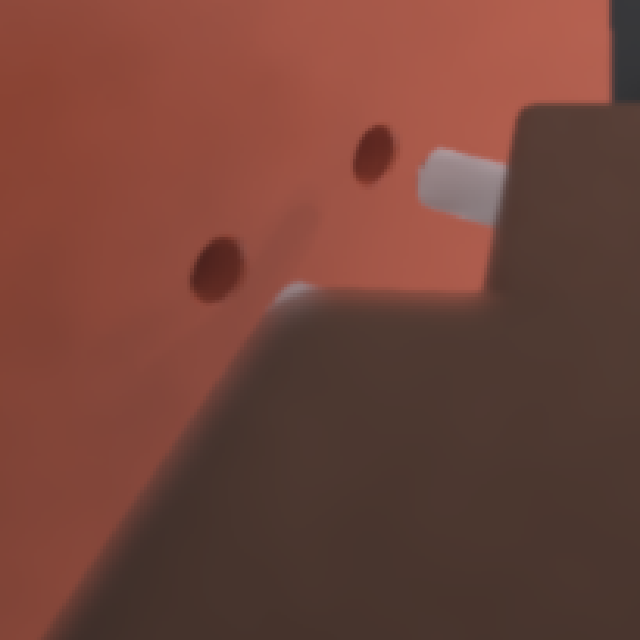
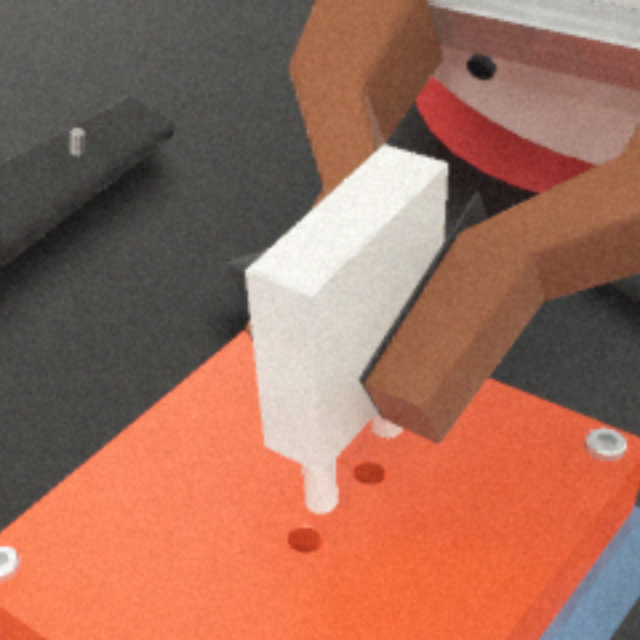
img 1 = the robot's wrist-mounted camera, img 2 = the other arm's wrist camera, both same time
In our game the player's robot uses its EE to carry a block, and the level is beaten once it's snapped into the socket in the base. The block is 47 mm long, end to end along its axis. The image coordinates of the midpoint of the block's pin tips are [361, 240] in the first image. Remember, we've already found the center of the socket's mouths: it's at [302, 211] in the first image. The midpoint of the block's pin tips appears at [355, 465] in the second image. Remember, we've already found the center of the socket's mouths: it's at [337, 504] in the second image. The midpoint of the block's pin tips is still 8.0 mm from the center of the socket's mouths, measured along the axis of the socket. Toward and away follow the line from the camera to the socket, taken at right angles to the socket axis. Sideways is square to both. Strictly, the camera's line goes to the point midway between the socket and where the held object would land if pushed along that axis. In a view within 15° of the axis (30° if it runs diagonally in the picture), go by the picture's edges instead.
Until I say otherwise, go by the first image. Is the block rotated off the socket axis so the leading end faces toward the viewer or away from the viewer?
Toward

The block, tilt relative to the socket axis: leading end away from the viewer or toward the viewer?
Toward

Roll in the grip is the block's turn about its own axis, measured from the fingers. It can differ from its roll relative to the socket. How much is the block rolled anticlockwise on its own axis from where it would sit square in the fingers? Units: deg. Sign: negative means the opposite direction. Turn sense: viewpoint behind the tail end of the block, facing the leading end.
+1

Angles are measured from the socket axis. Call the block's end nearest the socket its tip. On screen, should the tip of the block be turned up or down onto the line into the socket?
up

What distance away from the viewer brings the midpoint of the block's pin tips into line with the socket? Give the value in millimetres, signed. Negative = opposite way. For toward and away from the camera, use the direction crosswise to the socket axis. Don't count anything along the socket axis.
+3

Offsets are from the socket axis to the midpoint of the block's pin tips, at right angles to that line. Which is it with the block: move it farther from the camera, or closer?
Move it farther from the camera, 3 mm.

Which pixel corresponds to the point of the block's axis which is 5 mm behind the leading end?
[418, 259]

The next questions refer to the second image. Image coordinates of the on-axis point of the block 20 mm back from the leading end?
[353, 372]

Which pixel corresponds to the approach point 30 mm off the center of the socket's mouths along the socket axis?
[342, 356]

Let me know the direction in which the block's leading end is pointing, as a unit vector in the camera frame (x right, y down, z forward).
[0.16, 0.67, 0.72]

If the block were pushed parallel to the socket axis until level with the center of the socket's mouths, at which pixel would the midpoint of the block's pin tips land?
[353, 501]

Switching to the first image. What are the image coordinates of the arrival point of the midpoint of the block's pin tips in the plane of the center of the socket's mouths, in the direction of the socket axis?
[282, 205]
